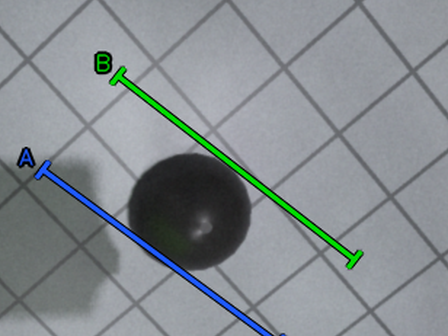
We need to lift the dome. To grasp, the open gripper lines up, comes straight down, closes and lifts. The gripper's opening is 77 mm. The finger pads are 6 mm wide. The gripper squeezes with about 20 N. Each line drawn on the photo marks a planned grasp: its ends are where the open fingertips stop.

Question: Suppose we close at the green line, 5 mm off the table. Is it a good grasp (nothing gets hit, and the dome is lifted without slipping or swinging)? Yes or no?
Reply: No
